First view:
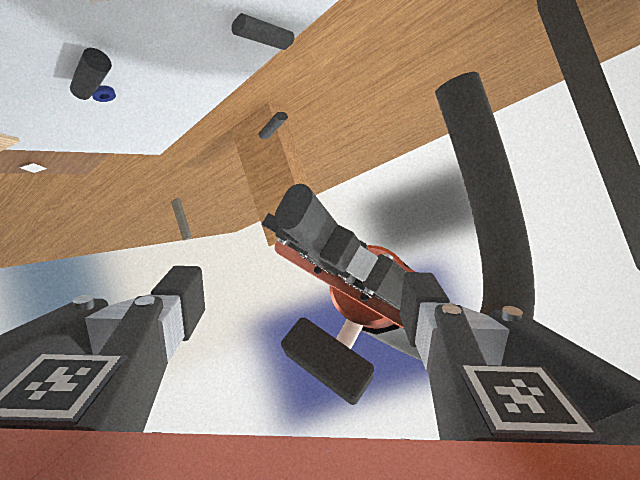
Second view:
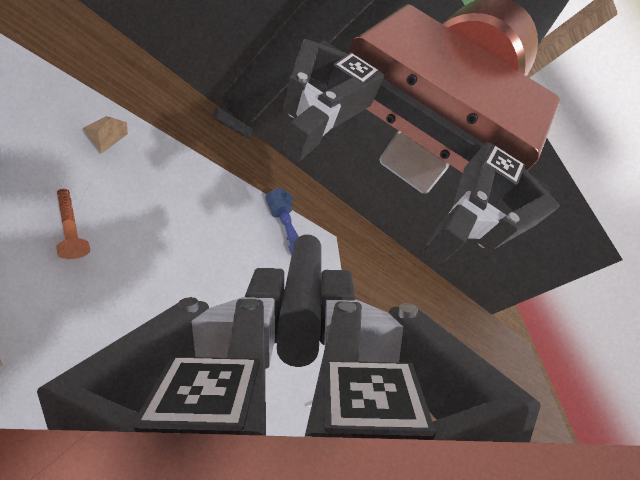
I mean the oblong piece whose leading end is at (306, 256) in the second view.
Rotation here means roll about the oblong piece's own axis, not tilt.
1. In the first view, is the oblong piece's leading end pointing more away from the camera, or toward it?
toward
